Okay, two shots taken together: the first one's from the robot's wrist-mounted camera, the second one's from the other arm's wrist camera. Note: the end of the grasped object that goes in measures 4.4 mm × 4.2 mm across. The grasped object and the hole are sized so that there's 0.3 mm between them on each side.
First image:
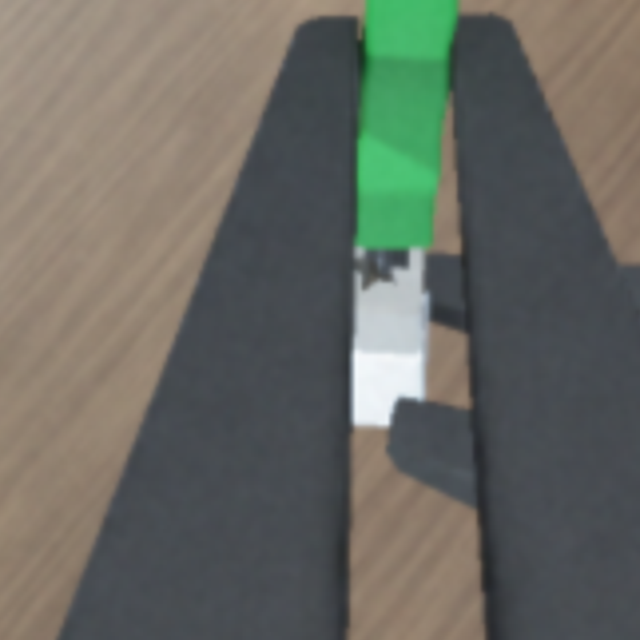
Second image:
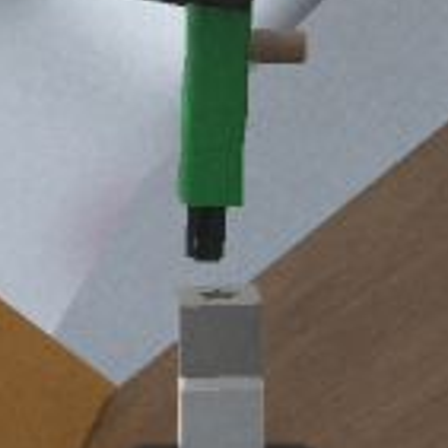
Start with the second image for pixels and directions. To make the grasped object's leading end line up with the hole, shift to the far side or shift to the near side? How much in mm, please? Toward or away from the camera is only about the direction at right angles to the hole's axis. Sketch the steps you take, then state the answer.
The second image: leading end at [205, 258], hole at [218, 294]
The first image: leading end at [388, 256], hole at [374, 264]
Let g be the gap along the axis, d the offset away from the second image's camera, and s the offset to the right in the second image
s ≈ -1.4 mm
In the second image it looks 3.9 mm out along the axis: 0.97 g + 0.23 d = 3.9
In the first image it looks 1.4 mm across the axis (right is positive): -0.98 d + 0.2 s = 1.4
Solving: g = 4.4 mm, d = -1.7 mm
So: 1.7 mm to the far side

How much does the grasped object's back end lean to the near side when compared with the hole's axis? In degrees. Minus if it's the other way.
4
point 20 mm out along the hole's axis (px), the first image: [367, 147]
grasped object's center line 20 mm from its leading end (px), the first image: [399, 122]
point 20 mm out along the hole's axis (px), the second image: [215, 116]
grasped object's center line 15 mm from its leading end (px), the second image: [212, 123]
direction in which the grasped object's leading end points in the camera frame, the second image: [-0.05, 1.00, 0.06]
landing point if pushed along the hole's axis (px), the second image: [206, 298]
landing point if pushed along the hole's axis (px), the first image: [390, 280]

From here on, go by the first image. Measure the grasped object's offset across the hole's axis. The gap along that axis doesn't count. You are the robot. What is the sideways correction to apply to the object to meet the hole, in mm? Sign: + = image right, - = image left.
-1.4 mm

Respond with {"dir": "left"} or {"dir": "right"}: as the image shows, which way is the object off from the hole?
{"dir": "right"}
